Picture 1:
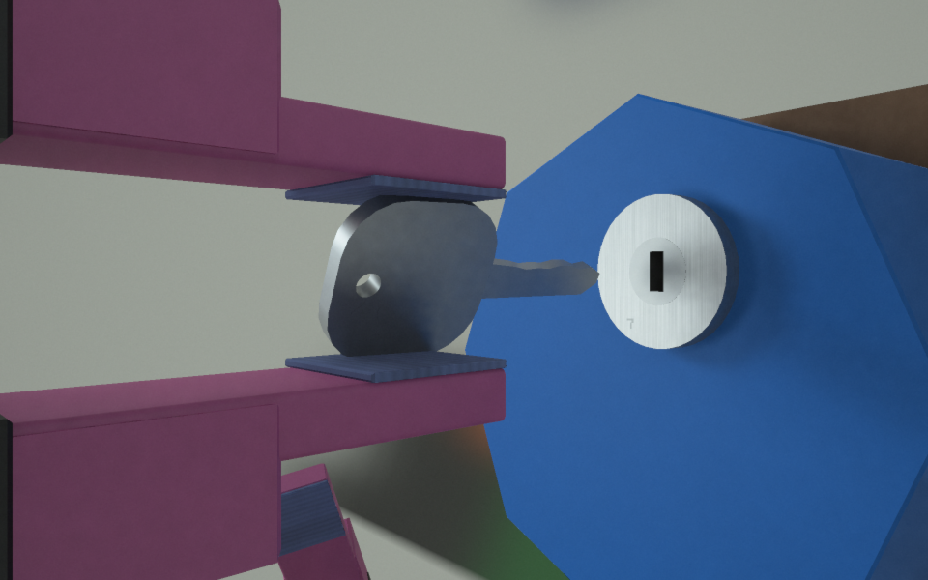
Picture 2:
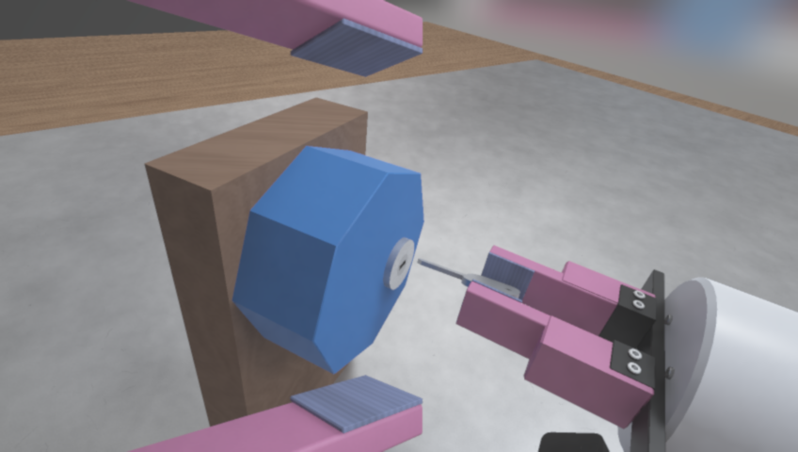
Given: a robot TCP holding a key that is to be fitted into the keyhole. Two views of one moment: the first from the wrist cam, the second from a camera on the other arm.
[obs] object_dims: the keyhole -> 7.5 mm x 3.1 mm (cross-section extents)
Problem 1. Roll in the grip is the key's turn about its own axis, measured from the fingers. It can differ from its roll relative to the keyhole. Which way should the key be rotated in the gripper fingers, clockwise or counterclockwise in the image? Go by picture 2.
Counterclockwise
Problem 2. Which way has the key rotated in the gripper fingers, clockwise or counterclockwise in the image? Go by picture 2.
Clockwise
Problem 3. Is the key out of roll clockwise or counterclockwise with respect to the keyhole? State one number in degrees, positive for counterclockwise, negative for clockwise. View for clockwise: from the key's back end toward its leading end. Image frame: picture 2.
-29
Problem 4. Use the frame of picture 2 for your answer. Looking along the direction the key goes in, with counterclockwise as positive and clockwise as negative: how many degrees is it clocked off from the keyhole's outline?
-29°
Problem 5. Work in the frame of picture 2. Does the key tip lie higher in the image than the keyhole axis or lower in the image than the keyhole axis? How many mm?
higher, 5.3 mm
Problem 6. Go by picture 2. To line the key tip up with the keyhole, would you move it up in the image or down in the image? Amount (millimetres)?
down, 5.3 mm
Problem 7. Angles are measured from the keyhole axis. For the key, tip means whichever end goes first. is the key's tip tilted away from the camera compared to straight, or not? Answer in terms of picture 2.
yes
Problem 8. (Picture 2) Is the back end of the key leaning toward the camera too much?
Yes
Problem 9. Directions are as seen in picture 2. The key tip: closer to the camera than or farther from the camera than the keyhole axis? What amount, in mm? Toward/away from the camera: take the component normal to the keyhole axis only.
closer, 5.3 mm
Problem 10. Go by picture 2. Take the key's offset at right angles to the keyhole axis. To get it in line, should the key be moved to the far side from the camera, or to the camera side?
To the far side from the camera, 5.3 mm.
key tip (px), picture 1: (594, 275)
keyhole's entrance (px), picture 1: (656, 271)
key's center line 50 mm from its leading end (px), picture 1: (352, 280)
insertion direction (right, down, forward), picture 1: [0.78, 0.00, 0.63]
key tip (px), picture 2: (418, 260)
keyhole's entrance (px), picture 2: (402, 264)
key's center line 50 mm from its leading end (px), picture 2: (510, 294)
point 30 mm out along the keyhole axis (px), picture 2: (453, 285)
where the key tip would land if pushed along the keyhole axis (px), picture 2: (403, 254)
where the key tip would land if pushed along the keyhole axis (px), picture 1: (624, 275)
